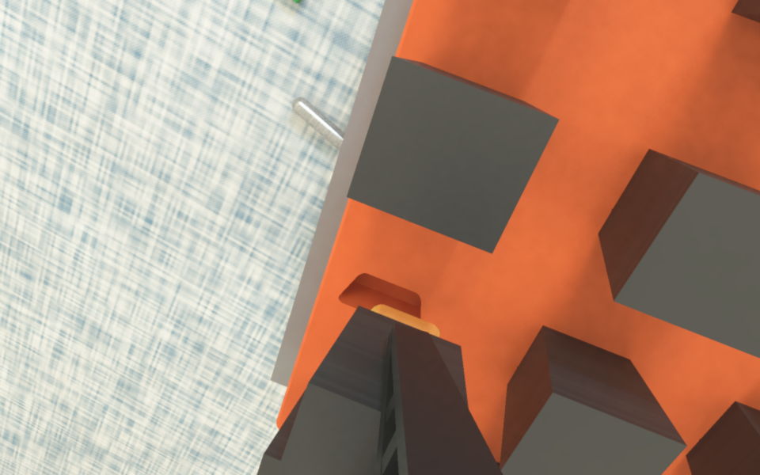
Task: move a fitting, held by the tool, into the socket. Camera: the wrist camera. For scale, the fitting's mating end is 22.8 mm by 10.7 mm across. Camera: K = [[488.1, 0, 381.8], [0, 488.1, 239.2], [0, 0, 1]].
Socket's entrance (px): x=384, y=300
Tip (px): x=401, y=330
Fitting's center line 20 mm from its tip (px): x=387, y=384
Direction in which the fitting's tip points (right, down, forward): [0.18, -0.40, 0.90]
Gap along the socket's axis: 10.2 mm
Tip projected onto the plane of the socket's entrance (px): x=407, y=308
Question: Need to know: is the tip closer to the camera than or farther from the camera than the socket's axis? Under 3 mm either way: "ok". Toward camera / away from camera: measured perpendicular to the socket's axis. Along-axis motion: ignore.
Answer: ok
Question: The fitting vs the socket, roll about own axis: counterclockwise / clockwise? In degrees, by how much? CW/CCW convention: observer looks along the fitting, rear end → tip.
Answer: 0.0 degrees
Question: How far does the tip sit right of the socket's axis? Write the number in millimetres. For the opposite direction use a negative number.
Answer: 6.5
